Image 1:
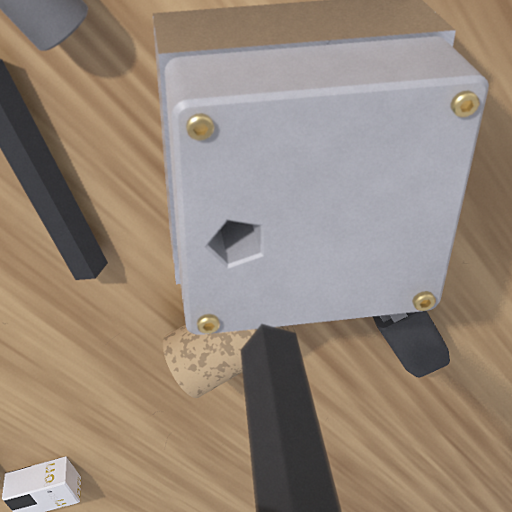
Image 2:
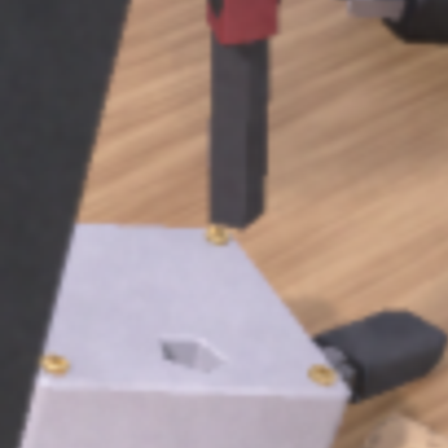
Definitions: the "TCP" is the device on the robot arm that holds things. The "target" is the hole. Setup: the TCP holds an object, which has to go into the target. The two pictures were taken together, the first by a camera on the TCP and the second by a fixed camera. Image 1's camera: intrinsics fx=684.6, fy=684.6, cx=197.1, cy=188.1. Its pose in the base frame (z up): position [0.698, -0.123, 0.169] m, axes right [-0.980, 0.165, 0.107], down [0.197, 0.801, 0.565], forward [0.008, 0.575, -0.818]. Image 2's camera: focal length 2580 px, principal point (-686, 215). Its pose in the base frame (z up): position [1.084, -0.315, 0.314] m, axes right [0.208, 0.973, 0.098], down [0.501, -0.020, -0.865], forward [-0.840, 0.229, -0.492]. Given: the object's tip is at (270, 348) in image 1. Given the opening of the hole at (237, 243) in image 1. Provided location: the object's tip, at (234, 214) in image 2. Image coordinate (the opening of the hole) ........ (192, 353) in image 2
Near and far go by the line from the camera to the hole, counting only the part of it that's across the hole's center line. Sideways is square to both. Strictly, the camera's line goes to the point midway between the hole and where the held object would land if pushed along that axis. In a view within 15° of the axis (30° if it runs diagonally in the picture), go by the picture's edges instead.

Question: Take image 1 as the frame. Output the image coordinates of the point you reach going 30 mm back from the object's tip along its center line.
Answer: (289, 452)

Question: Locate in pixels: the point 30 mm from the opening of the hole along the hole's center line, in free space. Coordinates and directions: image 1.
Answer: (261, 340)

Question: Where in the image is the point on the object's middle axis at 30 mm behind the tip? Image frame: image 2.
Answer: (236, 91)

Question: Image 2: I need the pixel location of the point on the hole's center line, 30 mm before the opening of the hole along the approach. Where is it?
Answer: (232, 226)

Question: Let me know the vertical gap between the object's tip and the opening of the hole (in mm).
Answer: 32 mm

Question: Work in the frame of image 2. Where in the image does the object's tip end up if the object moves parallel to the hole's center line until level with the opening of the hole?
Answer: (191, 349)

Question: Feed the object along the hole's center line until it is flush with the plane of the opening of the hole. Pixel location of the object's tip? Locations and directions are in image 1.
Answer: (244, 244)

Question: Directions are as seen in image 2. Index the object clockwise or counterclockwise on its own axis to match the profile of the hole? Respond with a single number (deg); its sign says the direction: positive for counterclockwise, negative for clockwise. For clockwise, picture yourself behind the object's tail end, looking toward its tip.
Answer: 2

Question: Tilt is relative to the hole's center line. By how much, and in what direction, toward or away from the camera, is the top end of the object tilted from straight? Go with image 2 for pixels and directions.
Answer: 14° toward the camera

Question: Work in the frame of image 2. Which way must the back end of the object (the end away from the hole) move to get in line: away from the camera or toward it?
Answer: Away from the camera

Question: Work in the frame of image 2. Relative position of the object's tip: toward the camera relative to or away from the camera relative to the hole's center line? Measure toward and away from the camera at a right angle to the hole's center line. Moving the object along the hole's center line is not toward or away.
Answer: away

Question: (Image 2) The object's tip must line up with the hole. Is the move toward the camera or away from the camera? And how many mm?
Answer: toward, 2 mm

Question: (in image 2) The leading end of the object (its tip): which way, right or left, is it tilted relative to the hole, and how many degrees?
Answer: Right, 12°

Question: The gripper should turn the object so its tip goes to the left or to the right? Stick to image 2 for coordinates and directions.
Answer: So the tip goes to the left.

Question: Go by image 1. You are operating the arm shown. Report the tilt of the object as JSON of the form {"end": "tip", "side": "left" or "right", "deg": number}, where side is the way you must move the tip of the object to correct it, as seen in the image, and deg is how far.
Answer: {"end": "tip", "side": "left", "deg": 2}
